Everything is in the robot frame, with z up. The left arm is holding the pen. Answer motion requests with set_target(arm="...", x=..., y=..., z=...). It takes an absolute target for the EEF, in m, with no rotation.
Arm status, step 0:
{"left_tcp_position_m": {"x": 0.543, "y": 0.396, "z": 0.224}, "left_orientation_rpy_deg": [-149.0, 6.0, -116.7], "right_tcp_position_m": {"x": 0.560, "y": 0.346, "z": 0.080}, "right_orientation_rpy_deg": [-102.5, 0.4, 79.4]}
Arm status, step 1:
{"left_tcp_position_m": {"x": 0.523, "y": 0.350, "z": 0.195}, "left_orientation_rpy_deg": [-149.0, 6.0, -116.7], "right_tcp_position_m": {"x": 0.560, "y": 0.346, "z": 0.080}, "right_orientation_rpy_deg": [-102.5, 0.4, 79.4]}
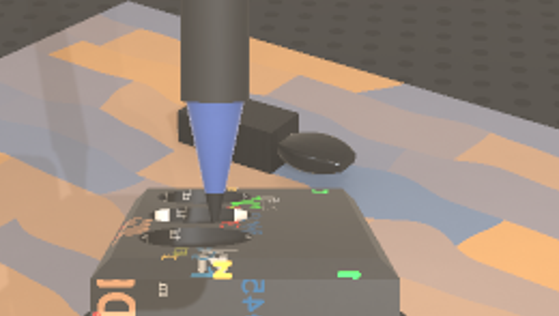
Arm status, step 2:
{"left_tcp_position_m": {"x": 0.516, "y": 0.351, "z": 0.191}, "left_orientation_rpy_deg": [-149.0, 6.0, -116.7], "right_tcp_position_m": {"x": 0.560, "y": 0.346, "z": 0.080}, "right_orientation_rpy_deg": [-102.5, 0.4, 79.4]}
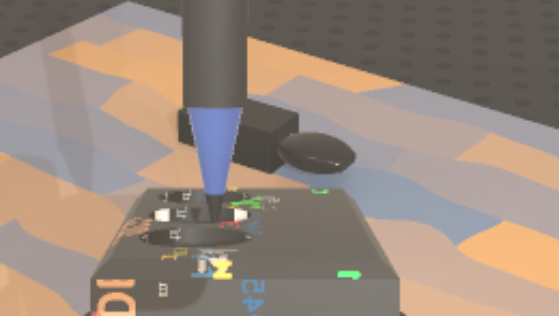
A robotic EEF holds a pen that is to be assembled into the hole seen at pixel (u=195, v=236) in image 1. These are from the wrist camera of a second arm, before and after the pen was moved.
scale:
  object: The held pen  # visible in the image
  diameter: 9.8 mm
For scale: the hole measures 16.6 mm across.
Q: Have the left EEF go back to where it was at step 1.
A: set_target(arm="left", x=0.523, y=0.350, z=0.195)
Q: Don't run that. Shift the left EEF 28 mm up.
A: set_target(arm="left", x=0.516, y=0.351, z=0.219)
